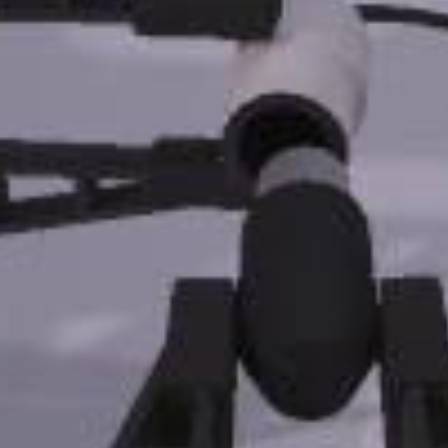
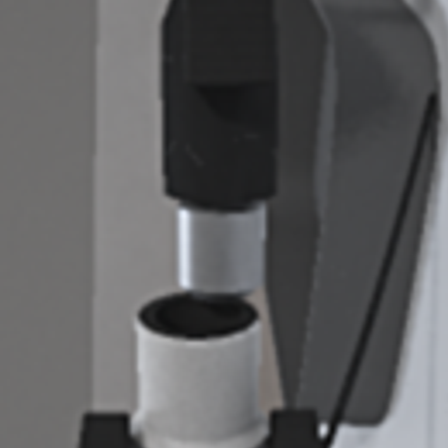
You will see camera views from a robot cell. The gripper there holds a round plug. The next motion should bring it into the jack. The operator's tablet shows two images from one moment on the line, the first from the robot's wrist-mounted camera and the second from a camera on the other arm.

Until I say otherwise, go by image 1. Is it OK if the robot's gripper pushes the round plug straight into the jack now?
No. Tilt the round plug's tail end 5 deg left, pivoting on its tip. Shift the round plug 3.3 mm left and 2.7 mm closer to the camera. Then slide it straight in.
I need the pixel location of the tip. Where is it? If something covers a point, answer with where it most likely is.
(304, 182)
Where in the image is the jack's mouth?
(283, 151)
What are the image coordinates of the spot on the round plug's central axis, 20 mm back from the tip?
(306, 263)
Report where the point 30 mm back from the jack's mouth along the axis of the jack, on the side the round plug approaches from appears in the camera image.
(257, 273)
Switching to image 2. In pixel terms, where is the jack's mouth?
(198, 314)
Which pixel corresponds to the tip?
(221, 292)
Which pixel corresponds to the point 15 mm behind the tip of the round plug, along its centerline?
(220, 184)
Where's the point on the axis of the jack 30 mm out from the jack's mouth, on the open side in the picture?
(194, 95)
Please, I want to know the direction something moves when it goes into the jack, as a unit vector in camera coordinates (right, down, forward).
[0.04, 0.89, 0.46]
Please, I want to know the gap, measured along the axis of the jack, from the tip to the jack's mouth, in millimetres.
2.0
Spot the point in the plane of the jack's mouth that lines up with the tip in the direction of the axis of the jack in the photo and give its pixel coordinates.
(221, 306)
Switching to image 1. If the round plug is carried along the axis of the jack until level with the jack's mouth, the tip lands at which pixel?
(305, 174)
